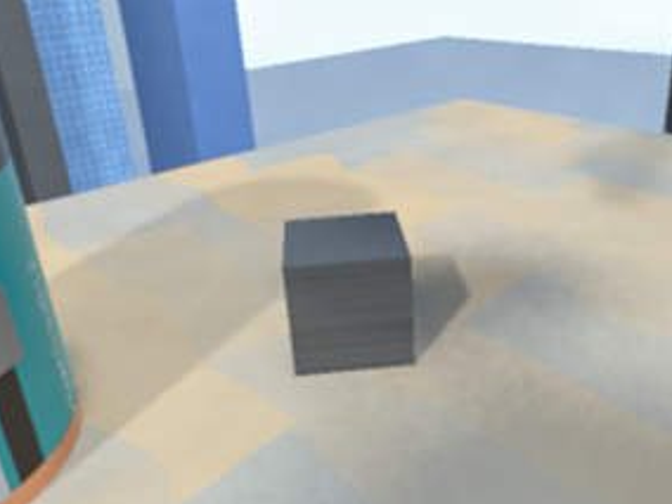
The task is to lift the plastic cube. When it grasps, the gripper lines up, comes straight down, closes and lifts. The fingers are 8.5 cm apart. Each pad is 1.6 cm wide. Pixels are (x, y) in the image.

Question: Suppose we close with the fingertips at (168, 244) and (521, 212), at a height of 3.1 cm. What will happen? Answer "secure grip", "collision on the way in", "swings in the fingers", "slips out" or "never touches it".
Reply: never touches it
